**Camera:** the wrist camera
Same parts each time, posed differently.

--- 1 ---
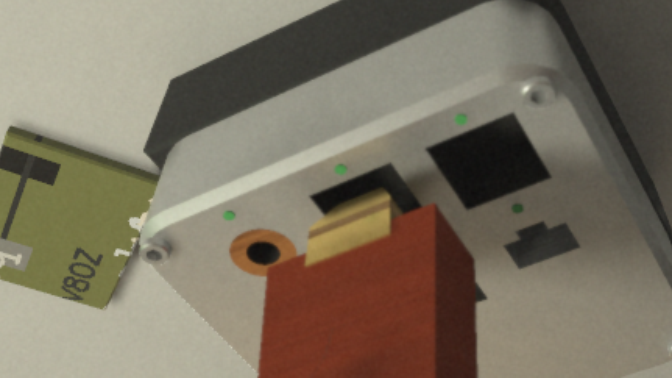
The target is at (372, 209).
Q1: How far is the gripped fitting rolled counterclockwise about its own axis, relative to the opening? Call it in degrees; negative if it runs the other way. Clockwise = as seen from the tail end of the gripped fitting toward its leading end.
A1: 0

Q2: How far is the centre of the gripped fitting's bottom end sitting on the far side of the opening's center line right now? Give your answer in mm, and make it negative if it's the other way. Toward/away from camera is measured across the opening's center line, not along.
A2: +0.3

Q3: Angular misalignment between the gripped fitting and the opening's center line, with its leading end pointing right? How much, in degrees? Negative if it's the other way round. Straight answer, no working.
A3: 0

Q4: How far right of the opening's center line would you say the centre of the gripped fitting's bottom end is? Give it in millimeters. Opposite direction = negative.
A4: +0.1
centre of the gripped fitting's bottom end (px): (372, 211)
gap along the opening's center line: 0.2 mm

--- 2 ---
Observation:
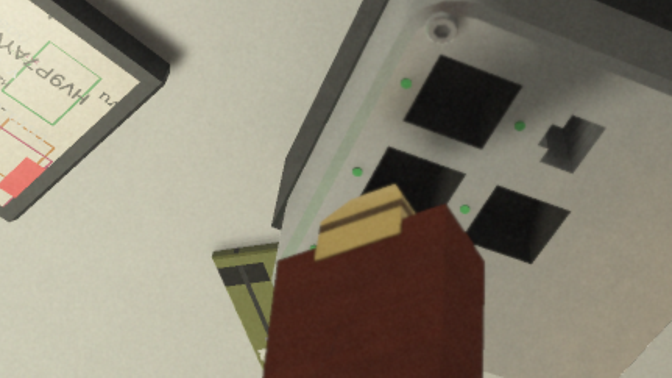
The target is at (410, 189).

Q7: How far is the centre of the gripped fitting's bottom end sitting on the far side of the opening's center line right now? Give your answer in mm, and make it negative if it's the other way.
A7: -6.9

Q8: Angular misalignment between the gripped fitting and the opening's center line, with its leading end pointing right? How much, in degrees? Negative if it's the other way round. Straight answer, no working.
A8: +1

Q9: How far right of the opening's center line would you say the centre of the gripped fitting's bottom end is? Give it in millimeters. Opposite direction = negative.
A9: -4.5
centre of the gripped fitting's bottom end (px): (384, 208)
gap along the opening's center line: 12.1 mm

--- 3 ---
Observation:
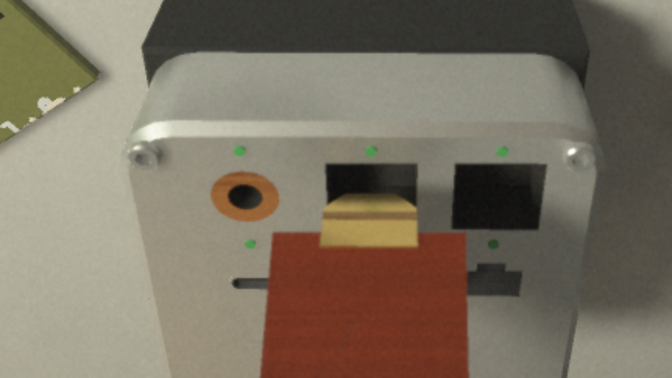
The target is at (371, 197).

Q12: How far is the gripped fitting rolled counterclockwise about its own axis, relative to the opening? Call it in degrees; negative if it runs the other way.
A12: 0

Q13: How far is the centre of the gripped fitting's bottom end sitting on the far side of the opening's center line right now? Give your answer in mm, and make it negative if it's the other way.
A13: 0.0

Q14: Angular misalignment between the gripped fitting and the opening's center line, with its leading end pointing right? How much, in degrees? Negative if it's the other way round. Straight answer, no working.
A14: 0

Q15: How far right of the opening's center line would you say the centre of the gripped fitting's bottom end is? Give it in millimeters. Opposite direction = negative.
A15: 0.0
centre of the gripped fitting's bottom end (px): (371, 212)
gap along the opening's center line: 3.5 mm

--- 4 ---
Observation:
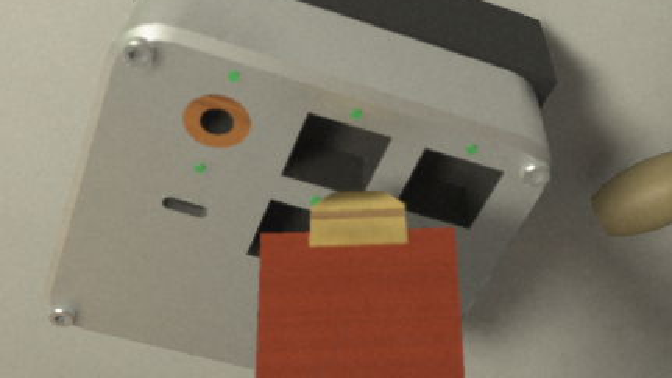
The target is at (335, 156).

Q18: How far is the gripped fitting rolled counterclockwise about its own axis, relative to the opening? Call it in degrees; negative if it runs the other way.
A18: +21

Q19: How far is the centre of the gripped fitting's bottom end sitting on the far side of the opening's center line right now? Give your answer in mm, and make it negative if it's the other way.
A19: +1.9

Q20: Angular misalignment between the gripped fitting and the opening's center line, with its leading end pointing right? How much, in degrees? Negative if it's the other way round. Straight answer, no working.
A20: -3

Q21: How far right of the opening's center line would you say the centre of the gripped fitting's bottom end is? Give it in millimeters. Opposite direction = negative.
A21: +4.6
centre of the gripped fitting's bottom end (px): (358, 209)
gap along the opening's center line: 10.7 mm

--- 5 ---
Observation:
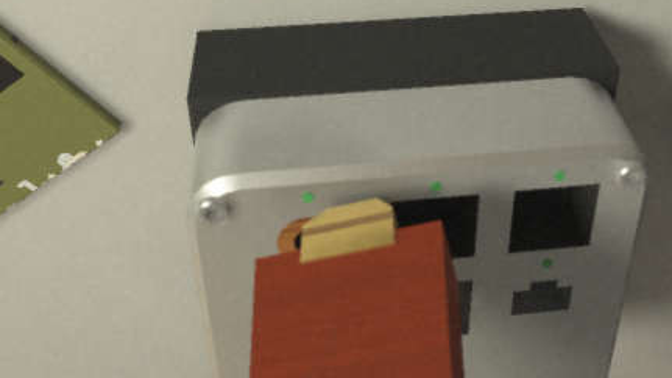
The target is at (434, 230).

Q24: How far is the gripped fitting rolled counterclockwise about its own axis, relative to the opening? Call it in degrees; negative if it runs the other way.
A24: +13

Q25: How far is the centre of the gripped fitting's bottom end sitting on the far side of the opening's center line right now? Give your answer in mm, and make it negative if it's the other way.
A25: -7.6

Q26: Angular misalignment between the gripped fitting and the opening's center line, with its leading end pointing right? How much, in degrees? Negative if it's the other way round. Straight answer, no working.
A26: +4

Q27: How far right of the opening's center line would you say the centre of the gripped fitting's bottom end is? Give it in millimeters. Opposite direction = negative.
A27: -13.1
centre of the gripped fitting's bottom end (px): (358, 221)
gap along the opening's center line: 1.9 mm

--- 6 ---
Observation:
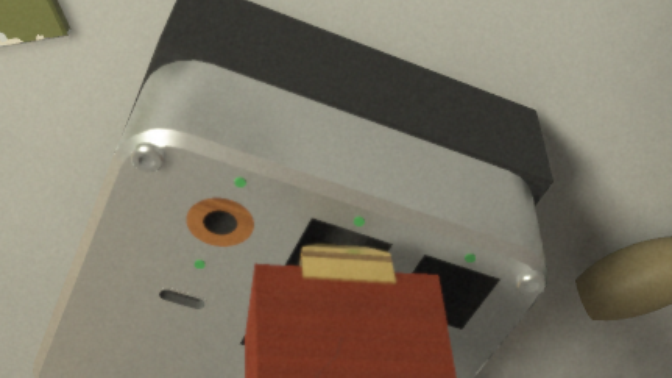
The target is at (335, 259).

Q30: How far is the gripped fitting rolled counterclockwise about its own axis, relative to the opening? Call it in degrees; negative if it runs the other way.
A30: +15

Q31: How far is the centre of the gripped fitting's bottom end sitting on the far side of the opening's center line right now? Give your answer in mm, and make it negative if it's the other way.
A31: -2.8

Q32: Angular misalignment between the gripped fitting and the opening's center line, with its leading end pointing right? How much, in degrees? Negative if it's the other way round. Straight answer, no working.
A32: -6

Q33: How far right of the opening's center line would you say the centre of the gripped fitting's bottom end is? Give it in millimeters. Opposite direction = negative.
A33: +0.5
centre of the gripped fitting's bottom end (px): (338, 266)
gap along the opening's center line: 4.0 mm
